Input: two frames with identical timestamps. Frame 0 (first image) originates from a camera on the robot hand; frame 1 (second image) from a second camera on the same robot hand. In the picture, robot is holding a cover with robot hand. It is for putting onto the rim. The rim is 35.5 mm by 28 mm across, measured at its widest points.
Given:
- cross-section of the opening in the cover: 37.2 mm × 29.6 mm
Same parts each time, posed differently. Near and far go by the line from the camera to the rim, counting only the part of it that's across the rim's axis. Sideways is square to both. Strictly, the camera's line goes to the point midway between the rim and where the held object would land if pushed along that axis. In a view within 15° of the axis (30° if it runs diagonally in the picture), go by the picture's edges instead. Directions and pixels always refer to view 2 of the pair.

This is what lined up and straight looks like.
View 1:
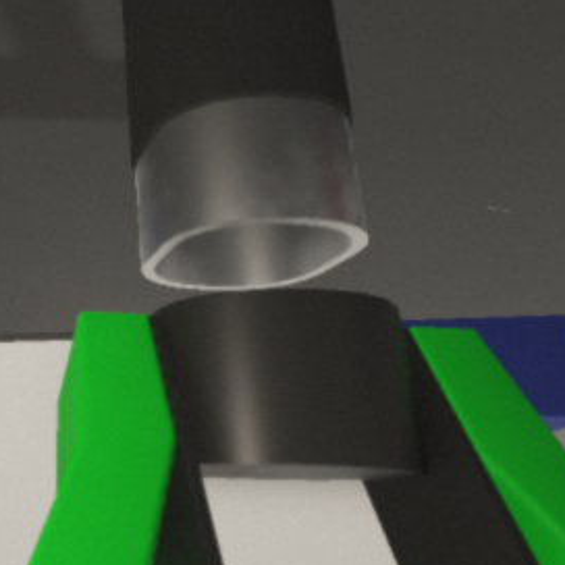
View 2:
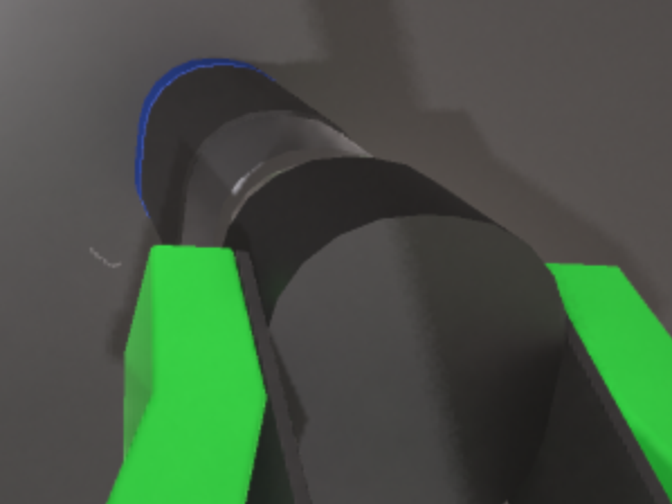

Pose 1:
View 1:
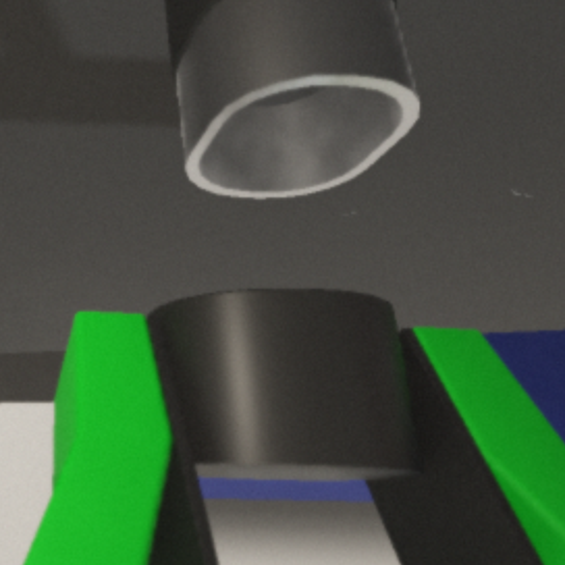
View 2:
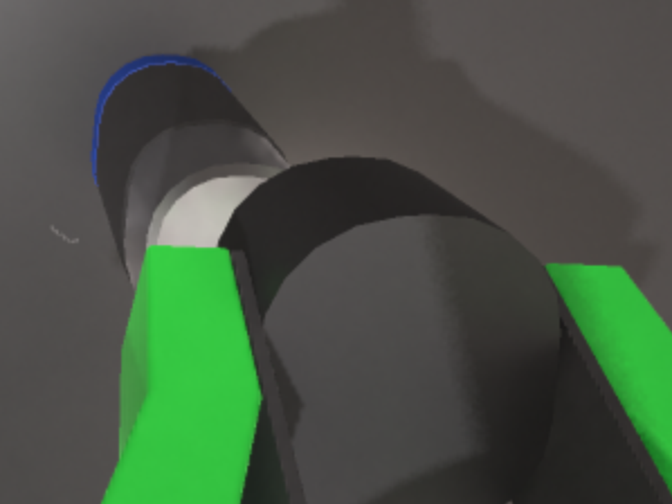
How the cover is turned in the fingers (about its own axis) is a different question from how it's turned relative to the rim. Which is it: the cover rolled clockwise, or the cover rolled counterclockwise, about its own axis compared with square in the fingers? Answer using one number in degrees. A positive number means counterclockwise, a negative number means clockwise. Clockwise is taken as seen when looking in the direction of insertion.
+7

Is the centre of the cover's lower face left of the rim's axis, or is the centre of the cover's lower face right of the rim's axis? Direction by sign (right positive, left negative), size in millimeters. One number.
+9.9

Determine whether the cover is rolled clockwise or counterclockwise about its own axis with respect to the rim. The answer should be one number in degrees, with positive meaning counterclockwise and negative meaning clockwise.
+7

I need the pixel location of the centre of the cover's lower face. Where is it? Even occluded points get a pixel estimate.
(336, 302)

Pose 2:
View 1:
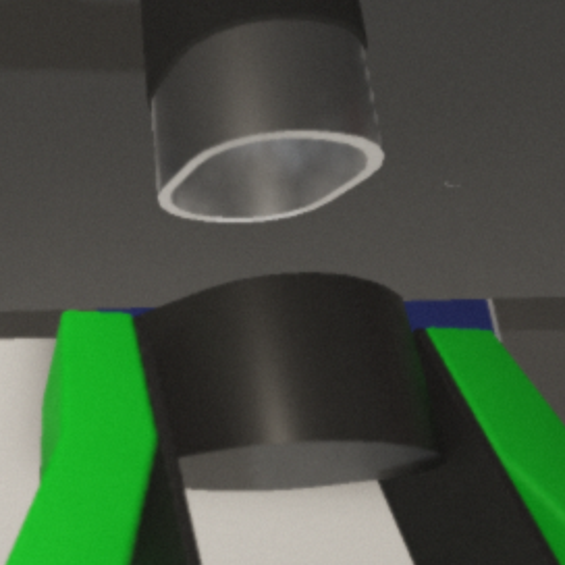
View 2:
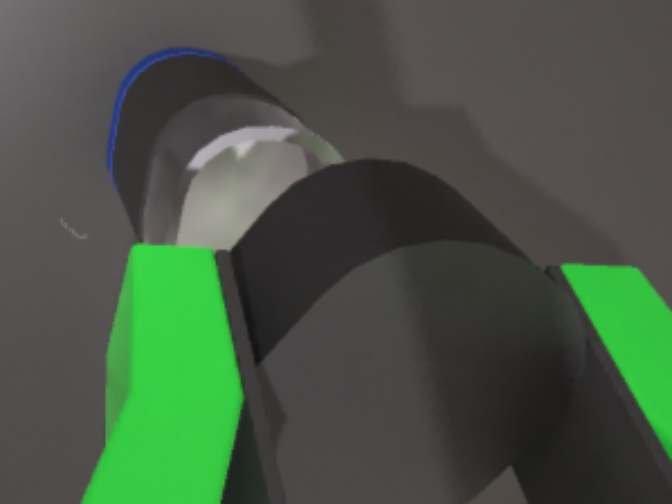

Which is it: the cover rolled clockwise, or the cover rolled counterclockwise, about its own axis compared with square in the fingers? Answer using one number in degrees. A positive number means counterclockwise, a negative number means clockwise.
-30

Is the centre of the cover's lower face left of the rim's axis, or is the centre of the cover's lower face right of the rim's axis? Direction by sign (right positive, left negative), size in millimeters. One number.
+3.8

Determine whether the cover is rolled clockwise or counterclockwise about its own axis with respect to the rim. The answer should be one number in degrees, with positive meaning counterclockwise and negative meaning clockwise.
-26

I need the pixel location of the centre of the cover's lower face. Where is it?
(337, 296)

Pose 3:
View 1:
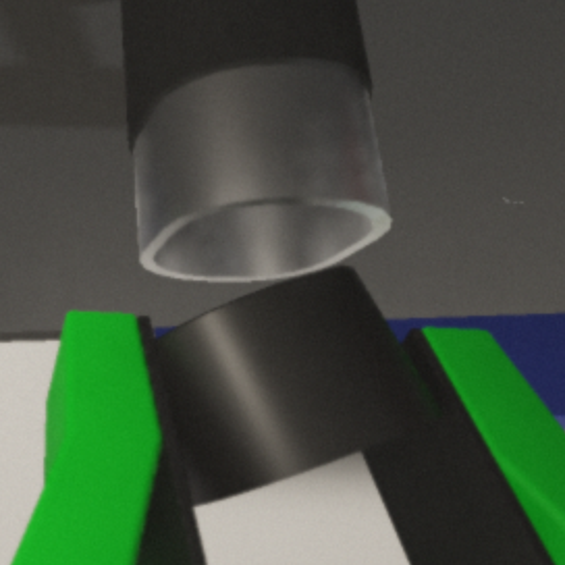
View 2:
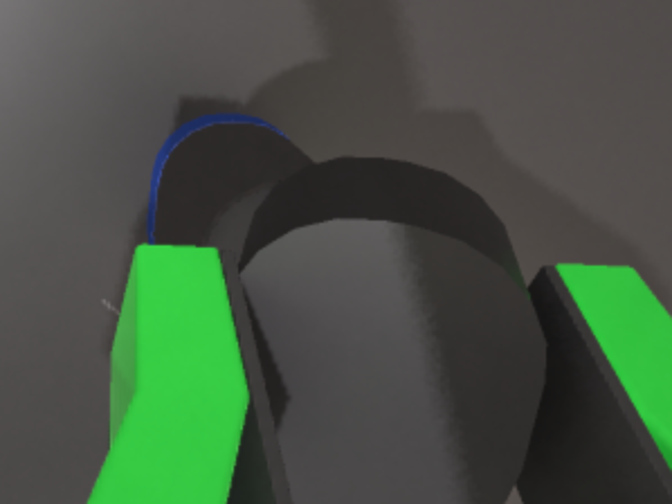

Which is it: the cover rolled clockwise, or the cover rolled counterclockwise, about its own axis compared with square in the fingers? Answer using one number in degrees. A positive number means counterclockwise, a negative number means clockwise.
+1

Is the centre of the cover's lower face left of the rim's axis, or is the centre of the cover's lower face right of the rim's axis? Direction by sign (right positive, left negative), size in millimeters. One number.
+7.9

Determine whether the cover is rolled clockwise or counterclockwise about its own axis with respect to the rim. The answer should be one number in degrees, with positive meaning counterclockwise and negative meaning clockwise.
0

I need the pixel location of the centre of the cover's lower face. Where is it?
(366, 301)
